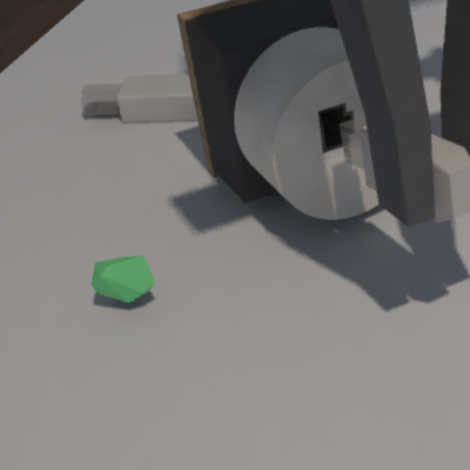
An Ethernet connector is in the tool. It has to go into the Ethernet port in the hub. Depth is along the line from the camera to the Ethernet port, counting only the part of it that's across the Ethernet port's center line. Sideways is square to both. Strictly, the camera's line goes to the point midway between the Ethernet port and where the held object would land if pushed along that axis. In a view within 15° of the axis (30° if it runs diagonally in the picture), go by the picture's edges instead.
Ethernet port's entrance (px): [334, 128]
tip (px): [351, 139]
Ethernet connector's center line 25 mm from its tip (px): [398, 161]
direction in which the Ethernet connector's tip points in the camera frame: [-0.60, -0.35, 0.72]
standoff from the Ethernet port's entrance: 10.2 mm
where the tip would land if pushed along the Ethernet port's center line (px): [334, 125]
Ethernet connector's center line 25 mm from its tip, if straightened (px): [394, 175]
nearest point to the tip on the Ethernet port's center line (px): [350, 141]
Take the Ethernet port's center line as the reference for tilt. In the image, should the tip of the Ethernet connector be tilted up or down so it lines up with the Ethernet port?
up
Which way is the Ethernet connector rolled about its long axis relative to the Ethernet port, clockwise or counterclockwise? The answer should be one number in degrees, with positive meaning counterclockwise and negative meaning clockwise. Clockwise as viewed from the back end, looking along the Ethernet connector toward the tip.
-2
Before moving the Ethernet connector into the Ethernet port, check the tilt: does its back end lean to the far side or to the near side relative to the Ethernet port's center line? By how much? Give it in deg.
5° to the near side
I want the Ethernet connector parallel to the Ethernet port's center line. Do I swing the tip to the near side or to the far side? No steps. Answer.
near side
